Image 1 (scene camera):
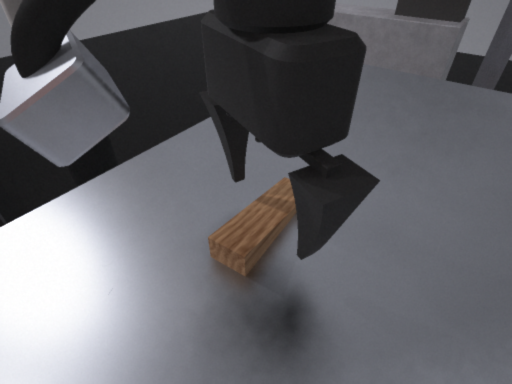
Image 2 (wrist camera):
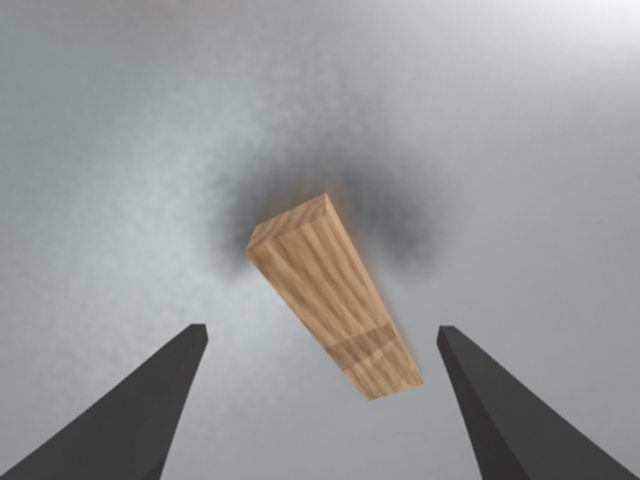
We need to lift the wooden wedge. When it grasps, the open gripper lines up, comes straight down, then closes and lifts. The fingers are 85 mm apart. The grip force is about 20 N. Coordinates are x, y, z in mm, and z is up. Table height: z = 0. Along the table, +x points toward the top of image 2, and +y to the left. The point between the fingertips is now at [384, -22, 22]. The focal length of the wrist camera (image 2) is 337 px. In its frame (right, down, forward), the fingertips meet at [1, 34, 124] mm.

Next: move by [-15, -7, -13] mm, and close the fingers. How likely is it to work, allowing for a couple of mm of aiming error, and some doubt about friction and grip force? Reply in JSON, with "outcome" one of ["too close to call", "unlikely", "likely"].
{"outcome": "too close to call"}
